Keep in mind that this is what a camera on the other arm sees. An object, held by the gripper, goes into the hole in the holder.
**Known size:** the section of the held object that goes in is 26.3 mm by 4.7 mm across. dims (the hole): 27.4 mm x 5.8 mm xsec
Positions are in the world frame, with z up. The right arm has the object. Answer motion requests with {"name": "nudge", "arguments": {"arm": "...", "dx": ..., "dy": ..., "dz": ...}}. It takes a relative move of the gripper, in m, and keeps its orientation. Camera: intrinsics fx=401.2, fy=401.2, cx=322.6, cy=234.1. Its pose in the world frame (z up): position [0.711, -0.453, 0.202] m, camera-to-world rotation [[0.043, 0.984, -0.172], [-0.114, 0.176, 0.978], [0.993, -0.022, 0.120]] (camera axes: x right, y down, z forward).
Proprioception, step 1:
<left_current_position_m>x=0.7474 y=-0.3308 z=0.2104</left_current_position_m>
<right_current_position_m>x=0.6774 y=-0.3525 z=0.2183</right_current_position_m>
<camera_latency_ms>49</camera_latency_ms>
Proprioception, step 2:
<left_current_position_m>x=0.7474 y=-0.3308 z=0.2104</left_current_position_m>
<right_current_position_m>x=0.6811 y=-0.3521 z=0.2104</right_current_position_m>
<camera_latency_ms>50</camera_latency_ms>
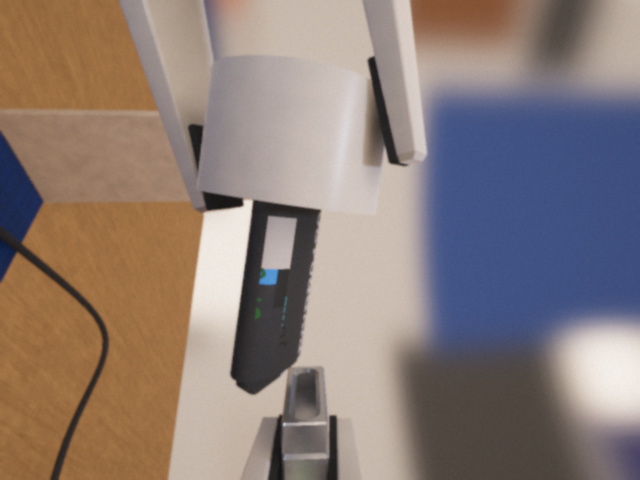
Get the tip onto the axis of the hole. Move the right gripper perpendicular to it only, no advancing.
{"name": "nudge", "arguments": {"arm": "right", "dx": 0.0006, "dy": -0.0024, "dz": 0.0108}}

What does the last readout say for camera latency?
50 ms
